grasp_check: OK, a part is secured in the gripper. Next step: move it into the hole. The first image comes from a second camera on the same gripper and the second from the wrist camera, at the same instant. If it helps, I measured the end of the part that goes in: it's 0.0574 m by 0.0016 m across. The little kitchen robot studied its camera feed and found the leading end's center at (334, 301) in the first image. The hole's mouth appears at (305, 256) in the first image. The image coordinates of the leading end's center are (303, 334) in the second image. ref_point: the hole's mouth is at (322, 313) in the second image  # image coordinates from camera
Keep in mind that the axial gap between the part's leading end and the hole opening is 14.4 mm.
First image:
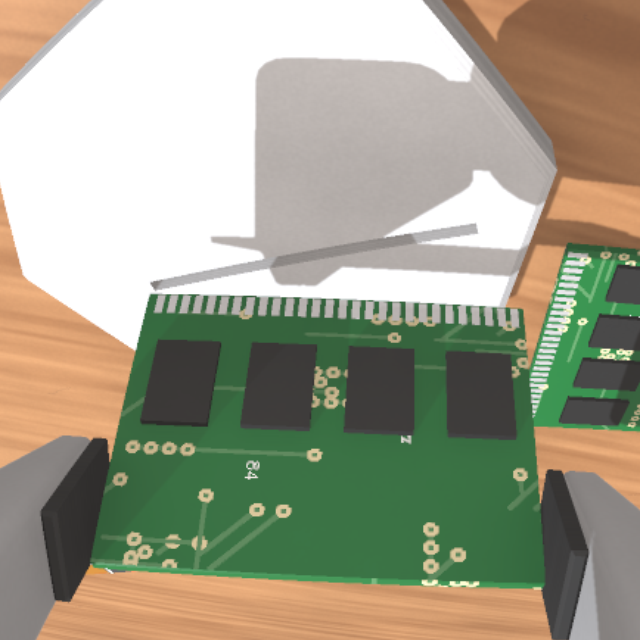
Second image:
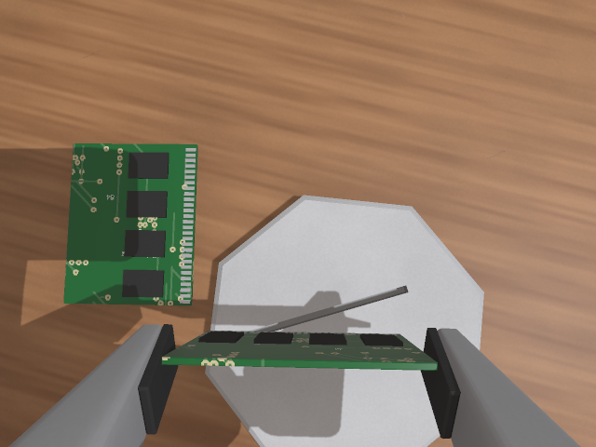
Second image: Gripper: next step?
Twist the part 17.0 deg counterclockwise, as seen from its tail end. Shift the part 5.9 mm right and 5.1 mm up in the image. Then slide it straight in.
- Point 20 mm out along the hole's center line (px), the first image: (294, 349)
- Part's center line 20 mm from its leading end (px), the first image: (326, 409)
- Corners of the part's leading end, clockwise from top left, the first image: (155, 292), (517, 307), (515, 314), (157, 299)
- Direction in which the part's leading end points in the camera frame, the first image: [0.02, -0.85, 0.53]
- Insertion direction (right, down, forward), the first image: [0.02, -0.85, 0.53]
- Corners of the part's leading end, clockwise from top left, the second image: (211, 330), (396, 333), (396, 339), (211, 335)
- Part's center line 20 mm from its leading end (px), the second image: (301, 345)
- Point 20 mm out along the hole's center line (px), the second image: (323, 319)
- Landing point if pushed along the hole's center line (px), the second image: (304, 329)
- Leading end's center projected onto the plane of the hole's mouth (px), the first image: (340, 236)
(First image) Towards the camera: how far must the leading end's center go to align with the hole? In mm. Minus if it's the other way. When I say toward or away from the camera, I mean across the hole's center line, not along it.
-5.6
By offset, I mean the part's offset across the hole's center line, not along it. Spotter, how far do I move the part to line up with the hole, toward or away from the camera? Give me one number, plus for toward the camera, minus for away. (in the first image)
-5.6 mm
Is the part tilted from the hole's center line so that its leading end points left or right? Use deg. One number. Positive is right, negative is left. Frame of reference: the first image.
0.0
